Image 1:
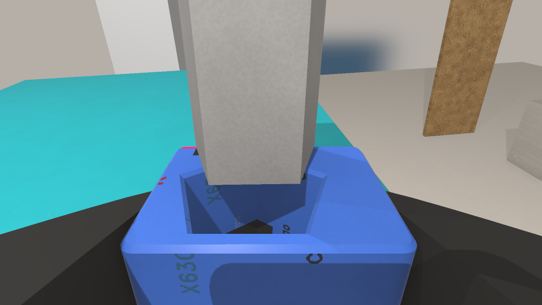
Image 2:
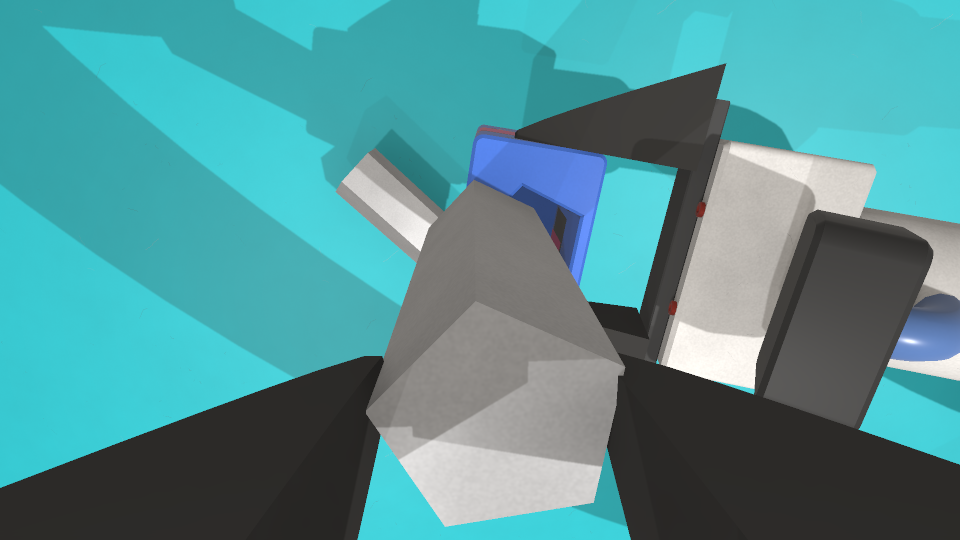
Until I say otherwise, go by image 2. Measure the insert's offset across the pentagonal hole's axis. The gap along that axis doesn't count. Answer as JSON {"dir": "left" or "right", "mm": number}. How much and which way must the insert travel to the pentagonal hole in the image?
{"dir": "right", "mm": 15.7}
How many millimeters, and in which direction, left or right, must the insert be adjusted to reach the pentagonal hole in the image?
15.7 mm, right
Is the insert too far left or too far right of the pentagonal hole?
left
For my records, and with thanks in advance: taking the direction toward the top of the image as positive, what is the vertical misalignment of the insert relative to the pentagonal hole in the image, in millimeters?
+2.6 mm
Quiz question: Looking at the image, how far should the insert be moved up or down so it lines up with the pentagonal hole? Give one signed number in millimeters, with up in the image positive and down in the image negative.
-2.6 mm
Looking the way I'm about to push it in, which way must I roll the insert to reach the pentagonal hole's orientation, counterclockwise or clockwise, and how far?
Clockwise, 2°.
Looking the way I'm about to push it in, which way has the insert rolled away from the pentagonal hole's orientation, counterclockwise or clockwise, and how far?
Counterclockwise, 2°.
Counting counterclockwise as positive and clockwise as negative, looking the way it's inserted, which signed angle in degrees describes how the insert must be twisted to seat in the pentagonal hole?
-2°
